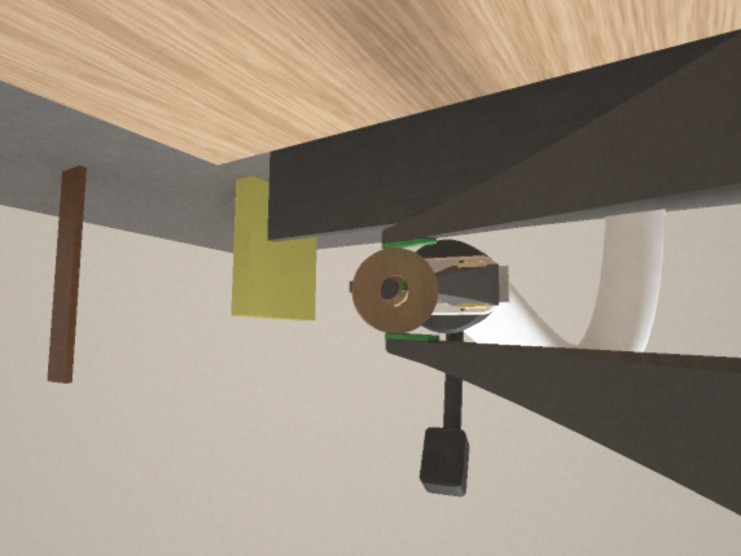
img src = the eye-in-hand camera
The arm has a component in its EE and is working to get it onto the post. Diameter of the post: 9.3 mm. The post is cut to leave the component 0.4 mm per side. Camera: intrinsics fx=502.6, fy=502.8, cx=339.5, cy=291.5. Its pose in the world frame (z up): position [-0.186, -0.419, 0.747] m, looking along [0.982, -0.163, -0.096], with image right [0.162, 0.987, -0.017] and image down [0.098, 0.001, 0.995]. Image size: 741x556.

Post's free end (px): (387, 288)
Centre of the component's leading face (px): (393, 291)
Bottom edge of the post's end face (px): (387, 299)
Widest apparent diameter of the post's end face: 22 px
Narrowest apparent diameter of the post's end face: 21 px
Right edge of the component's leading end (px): (434, 291)
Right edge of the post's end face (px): (398, 288)
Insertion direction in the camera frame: [0.15, 0.00, 0.99]
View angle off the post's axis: 3.5°
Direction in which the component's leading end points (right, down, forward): [-0.11, 0.06, 0.99]

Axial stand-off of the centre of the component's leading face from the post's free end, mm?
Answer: Hard to tell when looking along the axis: about 40 to 62 mm. A side view would help.
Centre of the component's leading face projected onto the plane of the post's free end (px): (399, 291)
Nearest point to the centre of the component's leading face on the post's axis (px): (378, 288)

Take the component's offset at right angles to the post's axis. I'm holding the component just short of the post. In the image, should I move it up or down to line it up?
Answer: up

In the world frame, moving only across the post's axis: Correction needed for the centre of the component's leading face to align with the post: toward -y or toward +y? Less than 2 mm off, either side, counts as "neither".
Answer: -y

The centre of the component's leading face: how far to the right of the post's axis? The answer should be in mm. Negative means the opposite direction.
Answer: +5

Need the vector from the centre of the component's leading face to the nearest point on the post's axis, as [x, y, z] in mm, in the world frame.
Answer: [-0.1, -5.0, -1.0]

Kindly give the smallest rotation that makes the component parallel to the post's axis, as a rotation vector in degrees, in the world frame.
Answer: [2, 3, 15]

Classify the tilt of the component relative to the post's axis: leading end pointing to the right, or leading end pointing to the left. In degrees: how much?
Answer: Unclear from this view: probably between 21.0° left and 9.0° right. A closer look or another angle would help.

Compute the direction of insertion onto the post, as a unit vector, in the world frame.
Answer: [0.99, -0.01, -0.10]

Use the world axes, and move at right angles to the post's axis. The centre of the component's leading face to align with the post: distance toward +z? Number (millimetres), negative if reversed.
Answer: -1

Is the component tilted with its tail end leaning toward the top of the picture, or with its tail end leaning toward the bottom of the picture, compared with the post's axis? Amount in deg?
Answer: Can't tell exactly from this view: somewhere between 22.0° up and 8.0° down. A closer look or another angle would help.
